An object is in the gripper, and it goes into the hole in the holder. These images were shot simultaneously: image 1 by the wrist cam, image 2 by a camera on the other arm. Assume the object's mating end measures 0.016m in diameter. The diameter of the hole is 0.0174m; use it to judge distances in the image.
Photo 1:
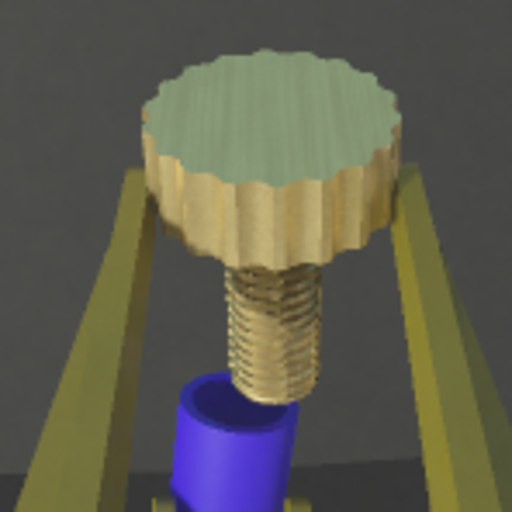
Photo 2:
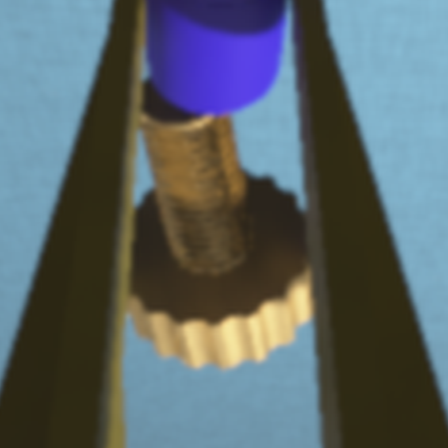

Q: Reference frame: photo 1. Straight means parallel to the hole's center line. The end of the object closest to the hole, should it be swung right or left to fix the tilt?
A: It should be swung left.
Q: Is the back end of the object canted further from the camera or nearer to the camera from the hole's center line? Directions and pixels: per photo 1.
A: nearer
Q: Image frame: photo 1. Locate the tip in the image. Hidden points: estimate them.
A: [275, 374]
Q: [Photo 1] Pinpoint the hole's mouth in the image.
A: [239, 401]
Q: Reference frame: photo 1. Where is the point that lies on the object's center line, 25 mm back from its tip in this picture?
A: [273, 266]
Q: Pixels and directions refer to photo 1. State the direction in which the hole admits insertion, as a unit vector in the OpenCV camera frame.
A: [-0.11, 0.96, 0.24]
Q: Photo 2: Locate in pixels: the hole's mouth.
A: [213, 55]
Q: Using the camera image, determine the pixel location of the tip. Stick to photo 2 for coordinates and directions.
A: [179, 92]
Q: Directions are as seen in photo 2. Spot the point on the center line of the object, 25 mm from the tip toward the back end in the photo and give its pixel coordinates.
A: [200, 191]
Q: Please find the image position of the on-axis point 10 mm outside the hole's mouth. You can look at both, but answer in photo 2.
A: [212, 87]
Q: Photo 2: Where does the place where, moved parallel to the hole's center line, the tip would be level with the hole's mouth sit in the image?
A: [179, 68]
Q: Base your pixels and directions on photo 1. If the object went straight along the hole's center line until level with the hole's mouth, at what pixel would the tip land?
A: [270, 410]
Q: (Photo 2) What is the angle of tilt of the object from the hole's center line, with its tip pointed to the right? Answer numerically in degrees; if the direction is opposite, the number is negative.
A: -9
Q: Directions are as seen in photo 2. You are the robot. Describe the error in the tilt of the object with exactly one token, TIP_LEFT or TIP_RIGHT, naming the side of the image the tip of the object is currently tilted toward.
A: TIP_LEFT
